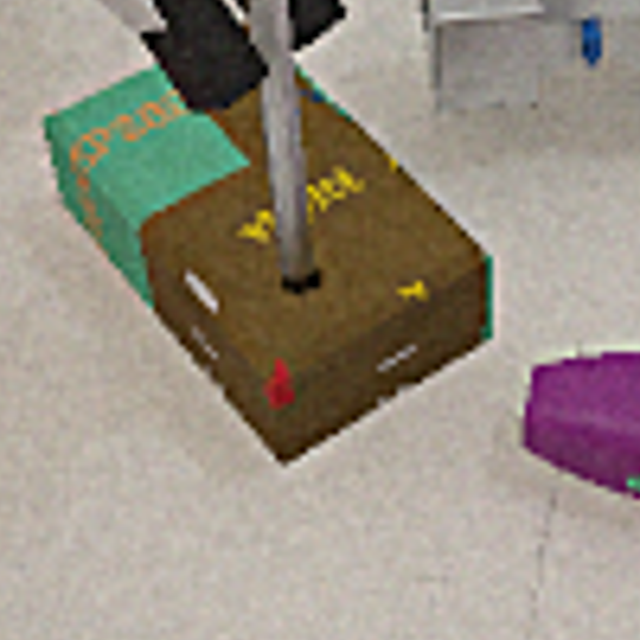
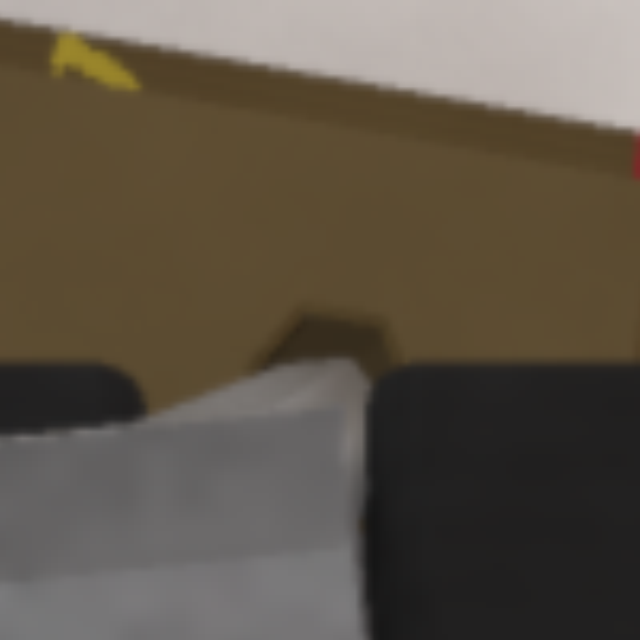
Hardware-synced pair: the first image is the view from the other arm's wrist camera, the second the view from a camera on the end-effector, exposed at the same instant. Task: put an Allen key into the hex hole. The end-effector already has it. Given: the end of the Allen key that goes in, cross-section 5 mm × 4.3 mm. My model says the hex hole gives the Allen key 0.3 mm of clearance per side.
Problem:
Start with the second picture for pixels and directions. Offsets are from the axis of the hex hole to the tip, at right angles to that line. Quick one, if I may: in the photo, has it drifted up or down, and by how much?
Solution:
Down, 1 mm
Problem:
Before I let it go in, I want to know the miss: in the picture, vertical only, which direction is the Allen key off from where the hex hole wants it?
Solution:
Down
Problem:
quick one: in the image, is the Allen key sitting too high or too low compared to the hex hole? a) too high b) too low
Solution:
b
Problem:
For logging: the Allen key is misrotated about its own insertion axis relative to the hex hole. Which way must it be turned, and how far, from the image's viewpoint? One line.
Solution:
clockwise 16 degrees
